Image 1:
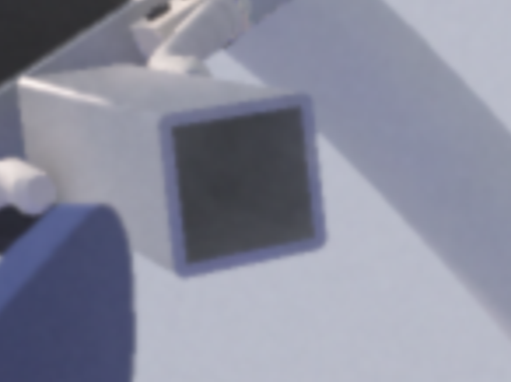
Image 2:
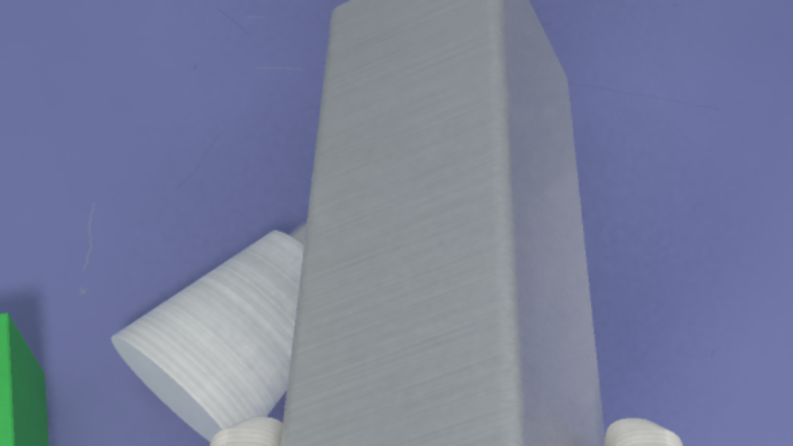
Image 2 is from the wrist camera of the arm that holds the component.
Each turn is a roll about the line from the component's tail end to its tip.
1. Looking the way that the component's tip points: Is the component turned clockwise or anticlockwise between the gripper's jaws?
Anticlockwise
